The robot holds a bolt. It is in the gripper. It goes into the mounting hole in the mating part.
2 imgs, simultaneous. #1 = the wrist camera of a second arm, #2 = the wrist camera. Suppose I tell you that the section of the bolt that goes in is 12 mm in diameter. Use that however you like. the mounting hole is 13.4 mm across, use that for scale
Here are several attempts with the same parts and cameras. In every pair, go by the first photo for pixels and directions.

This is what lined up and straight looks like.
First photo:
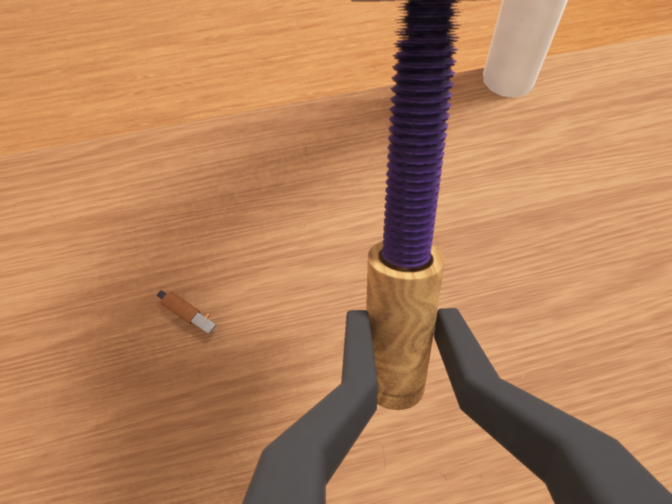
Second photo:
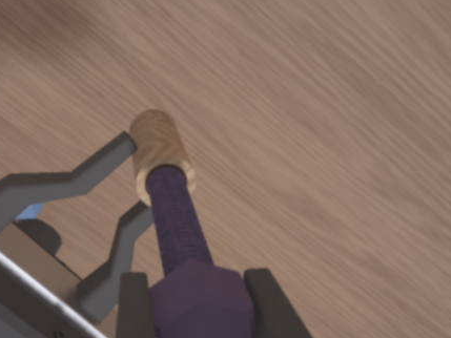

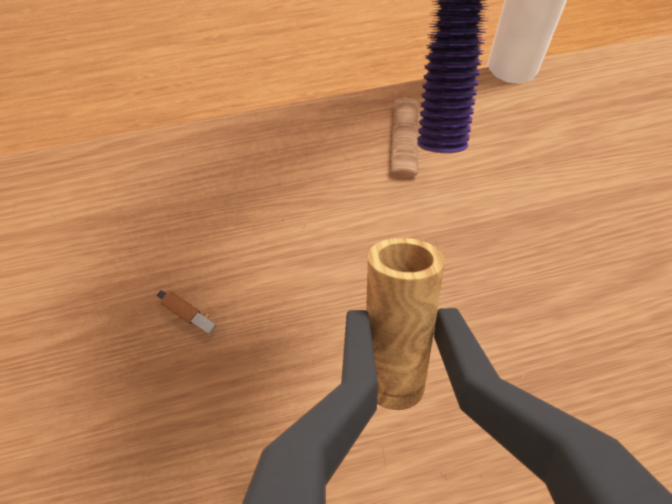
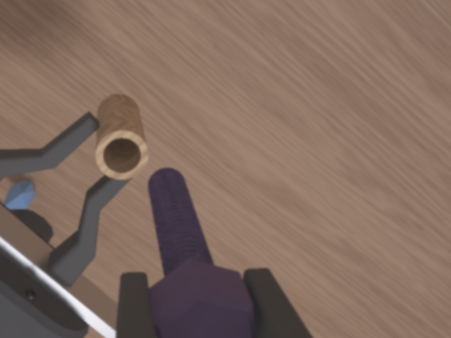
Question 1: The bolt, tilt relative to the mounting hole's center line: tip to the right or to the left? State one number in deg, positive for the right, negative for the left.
0
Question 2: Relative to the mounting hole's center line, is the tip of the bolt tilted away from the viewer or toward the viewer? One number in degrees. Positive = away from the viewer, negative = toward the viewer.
0
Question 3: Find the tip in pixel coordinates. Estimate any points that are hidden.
[442, 145]
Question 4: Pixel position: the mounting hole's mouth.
[405, 256]
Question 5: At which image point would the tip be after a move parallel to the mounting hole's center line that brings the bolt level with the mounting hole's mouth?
[430, 236]
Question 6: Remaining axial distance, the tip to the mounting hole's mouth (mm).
24.2 mm

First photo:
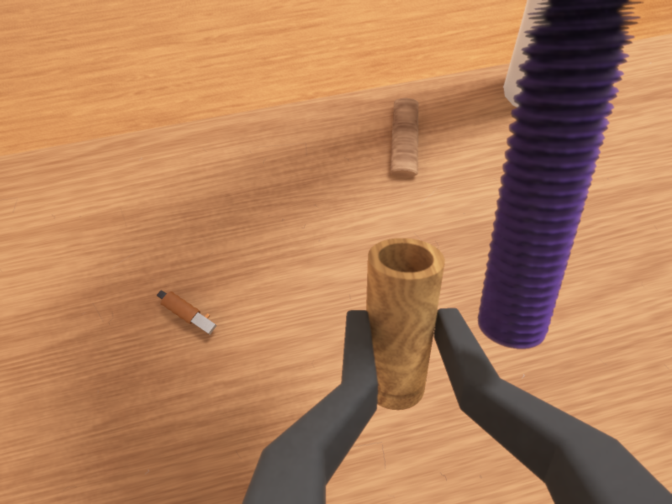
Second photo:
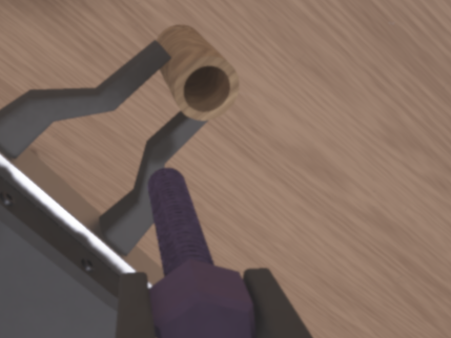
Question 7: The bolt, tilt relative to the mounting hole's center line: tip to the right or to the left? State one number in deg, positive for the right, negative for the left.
+3
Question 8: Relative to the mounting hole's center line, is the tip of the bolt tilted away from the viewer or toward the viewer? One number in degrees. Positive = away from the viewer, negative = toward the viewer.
+1
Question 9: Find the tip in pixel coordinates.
[510, 326]
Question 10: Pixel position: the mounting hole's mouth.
[405, 256]
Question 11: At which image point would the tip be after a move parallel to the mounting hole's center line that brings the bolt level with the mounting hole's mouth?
[508, 334]
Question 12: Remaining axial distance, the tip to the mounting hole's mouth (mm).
1.8 mm

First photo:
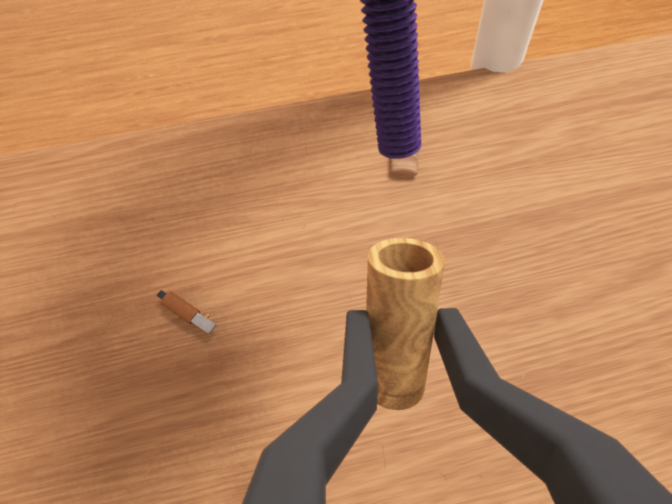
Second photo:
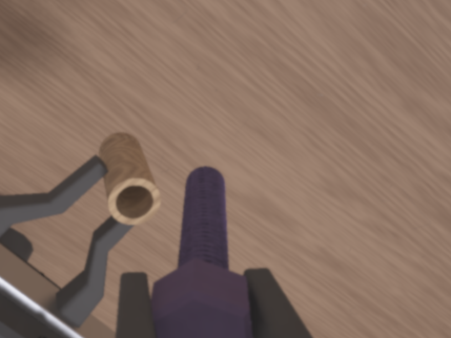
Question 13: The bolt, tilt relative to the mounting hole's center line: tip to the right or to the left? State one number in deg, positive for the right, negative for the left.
+7
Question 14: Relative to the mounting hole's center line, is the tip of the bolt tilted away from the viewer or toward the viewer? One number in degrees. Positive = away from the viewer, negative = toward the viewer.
+14
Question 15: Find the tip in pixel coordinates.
[399, 147]
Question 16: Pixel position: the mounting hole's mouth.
[405, 256]
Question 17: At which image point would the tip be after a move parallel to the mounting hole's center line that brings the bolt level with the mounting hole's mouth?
[395, 212]
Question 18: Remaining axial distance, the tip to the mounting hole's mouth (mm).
19.3 mm

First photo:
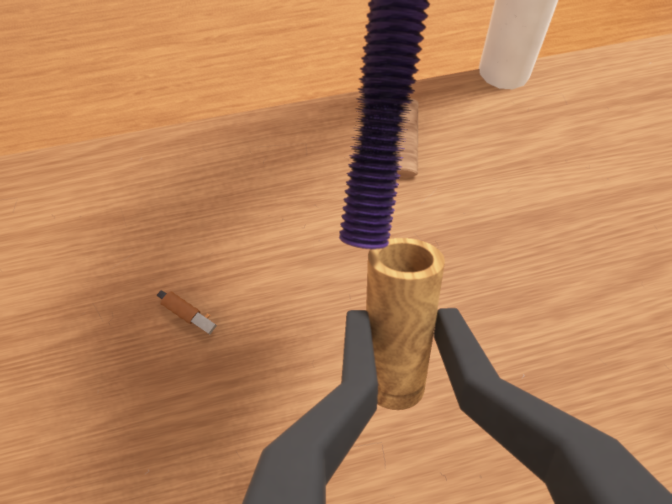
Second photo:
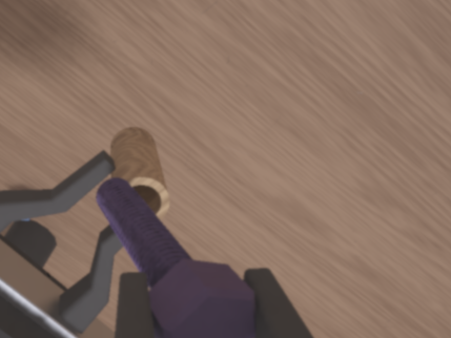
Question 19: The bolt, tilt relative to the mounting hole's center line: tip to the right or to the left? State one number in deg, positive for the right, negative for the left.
-6
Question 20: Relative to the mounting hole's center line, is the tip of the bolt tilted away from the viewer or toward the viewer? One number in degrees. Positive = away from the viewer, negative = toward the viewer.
-15
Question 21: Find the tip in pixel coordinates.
[363, 241]
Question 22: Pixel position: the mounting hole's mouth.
[405, 256]
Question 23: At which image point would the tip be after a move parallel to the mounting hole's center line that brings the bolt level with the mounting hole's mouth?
[363, 262]
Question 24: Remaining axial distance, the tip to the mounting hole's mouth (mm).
5.9 mm

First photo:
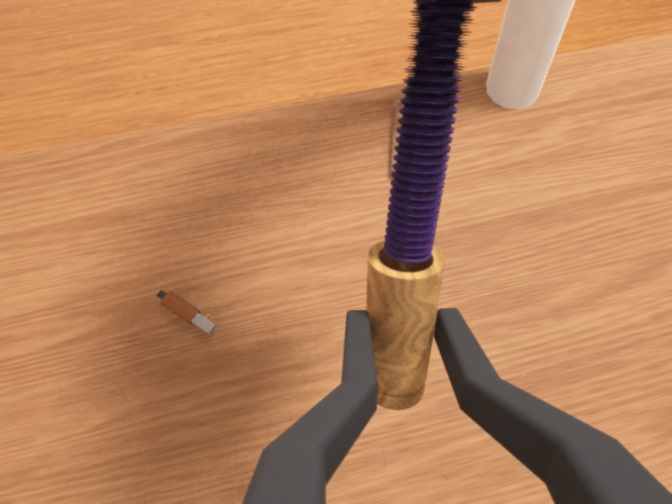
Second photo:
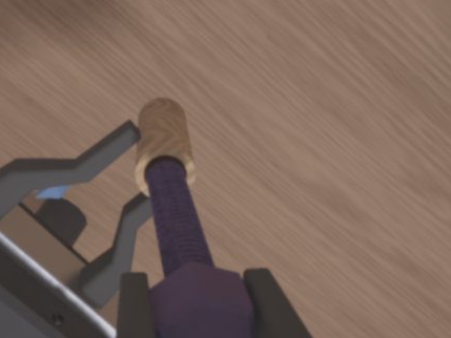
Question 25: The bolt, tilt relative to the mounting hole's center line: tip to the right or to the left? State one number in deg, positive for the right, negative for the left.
-3
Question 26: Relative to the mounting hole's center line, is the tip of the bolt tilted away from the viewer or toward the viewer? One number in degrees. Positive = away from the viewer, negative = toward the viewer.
-4
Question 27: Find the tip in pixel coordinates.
[407, 251]
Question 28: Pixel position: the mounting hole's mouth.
[405, 256]
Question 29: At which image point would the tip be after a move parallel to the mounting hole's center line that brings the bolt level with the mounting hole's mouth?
[406, 257]
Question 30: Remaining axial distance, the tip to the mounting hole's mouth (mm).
1.5 mm
